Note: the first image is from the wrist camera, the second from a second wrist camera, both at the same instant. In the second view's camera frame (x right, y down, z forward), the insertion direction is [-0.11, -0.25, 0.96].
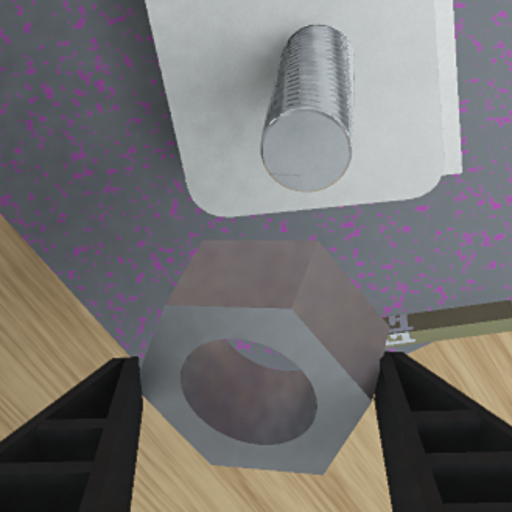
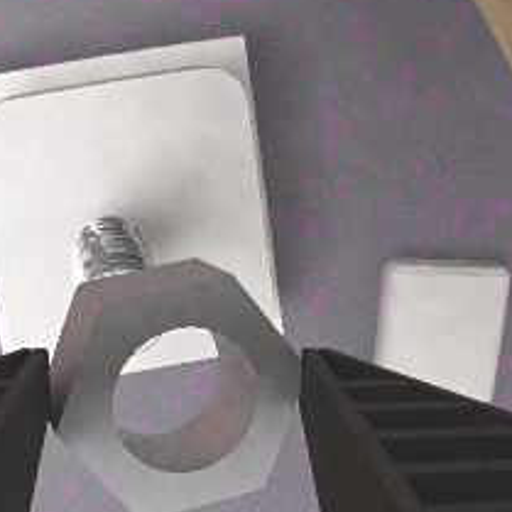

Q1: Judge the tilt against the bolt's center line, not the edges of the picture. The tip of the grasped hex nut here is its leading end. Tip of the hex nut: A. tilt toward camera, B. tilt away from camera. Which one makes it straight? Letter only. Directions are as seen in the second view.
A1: A
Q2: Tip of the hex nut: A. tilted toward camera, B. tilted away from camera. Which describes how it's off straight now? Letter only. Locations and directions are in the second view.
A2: B
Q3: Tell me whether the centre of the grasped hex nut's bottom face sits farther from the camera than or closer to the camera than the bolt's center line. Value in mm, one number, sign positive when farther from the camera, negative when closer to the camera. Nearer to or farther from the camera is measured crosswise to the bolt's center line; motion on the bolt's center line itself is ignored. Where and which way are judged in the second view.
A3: -4.7
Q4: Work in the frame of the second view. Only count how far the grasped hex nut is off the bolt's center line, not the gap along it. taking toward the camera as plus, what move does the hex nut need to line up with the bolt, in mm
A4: -4.7 mm
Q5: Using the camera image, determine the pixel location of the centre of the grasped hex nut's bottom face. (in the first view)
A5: (276, 321)
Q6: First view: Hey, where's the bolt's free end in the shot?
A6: (305, 152)
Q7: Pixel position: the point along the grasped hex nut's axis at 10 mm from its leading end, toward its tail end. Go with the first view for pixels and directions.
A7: (255, 373)
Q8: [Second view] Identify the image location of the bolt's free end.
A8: (122, 314)
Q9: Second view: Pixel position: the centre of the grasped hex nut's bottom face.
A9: (154, 370)
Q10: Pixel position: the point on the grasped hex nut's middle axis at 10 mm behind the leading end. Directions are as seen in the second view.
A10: (177, 392)
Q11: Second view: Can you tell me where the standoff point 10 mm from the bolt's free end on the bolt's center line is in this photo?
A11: (126, 331)
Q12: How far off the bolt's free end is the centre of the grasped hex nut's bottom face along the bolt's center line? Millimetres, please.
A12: 42.0 mm
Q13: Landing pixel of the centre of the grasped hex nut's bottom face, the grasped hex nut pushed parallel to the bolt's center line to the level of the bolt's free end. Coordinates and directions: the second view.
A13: (131, 284)
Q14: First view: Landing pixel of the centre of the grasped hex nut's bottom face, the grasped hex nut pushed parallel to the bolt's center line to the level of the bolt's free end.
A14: (296, 179)
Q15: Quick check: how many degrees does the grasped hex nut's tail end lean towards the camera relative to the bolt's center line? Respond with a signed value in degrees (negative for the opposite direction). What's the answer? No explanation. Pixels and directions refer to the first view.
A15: -5
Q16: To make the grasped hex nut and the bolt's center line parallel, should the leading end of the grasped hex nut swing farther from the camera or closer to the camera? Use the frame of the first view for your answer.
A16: farther
